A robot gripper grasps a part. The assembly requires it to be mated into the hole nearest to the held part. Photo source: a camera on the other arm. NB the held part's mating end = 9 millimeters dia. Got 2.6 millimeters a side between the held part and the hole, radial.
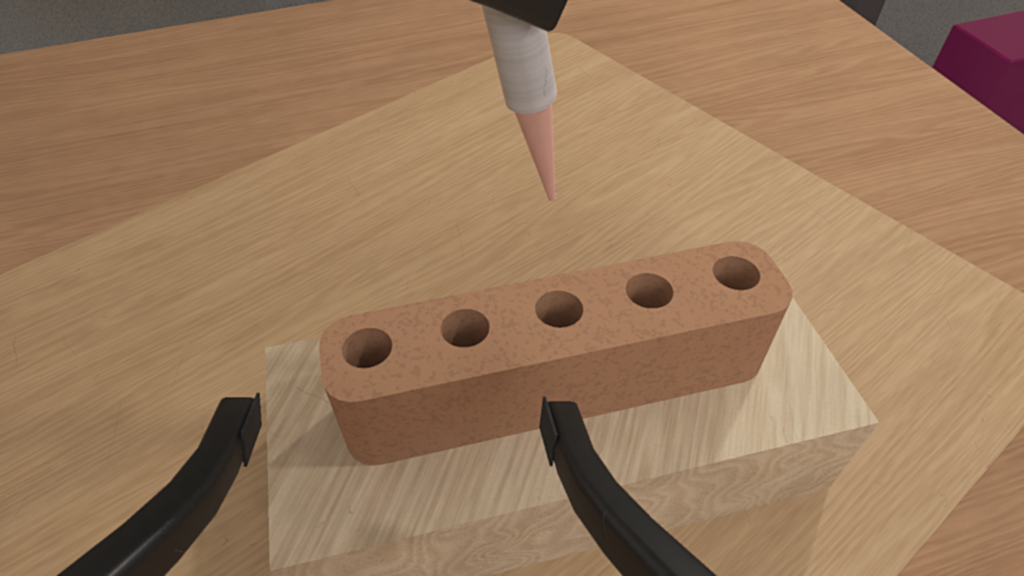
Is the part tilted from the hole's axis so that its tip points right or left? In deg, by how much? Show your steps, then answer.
Tip at (551, 198)
30 mm back along its center line: (532, 102)
If it were straight, that would be at (556, 96)
The difference has a component of 24.2 px left
At about 4.49 px/mm, that's 24.2 / 4.49 = 5.4 mm
Its tail end leans asin(5.4 / 30) = 10° that way, so its tip points right
So: Right, 10°
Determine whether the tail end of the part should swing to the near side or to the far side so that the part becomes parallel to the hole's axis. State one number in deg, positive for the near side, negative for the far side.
-4
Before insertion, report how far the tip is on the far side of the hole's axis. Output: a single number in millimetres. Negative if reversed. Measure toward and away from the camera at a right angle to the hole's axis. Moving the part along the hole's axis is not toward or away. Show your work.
Tip at (551, 198), hole at (559, 308)
Gap along the axis ≈ 40.0 mm
Pushed straight in, it lands at (547, 299)
Its miss has a component of 8.3 px to the far side
Scale that way ≈ 2.56 px/mm
Offset = 8.3 / 2.56 = 3.2 mm
So: 3.2
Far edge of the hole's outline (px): (560, 290)
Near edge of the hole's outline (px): (558, 327)
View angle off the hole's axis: 40°
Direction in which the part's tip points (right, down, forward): [0.20, 0.61, 0.77]
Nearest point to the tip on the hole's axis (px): (566, 207)
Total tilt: 11°
